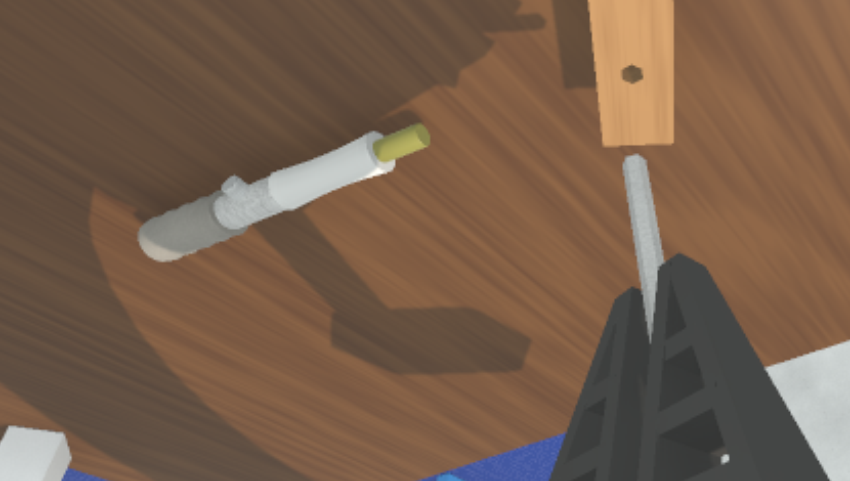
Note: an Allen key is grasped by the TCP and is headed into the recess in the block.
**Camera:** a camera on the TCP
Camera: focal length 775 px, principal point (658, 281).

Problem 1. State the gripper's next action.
Tilt the Allen key's back end 5.8° left, pivoting on its leading end. Roll it 20.9° counterclockwise, as seen from its back end. Shift the Allen key 1.2 mm towards the camera. Then push it straight in.
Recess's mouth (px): (632, 74)
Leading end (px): (633, 161)
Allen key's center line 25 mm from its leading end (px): (651, 266)
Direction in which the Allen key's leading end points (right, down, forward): [-0.14, -0.79, 0.59]
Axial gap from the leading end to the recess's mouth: 24.2 mm
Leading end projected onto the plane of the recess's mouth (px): (631, 79)
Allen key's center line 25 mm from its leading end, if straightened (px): (636, 266)
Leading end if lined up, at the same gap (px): (634, 156)
